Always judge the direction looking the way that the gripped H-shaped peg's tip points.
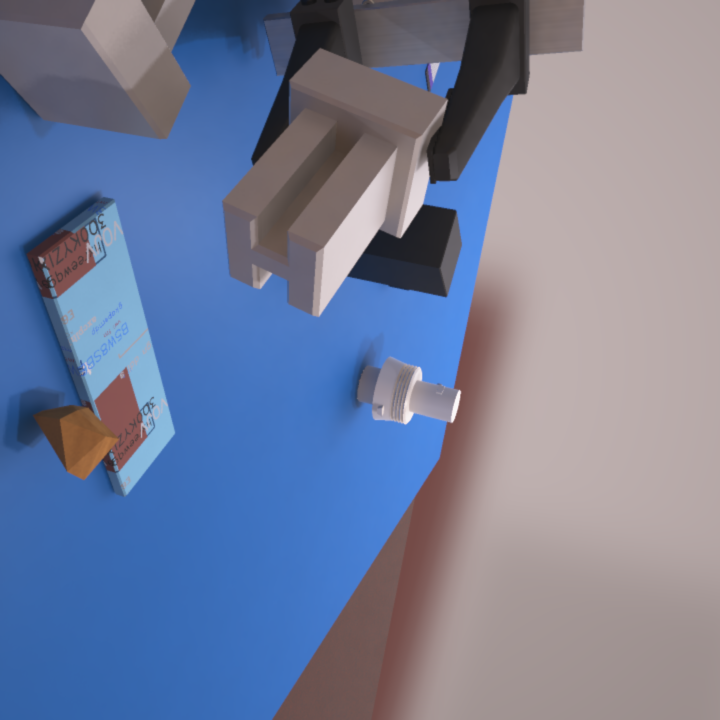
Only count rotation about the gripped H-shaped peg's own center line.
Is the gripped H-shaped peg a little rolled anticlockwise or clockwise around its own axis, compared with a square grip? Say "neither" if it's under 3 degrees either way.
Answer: anticlockwise

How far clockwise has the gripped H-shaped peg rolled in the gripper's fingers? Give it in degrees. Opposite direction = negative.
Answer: -19
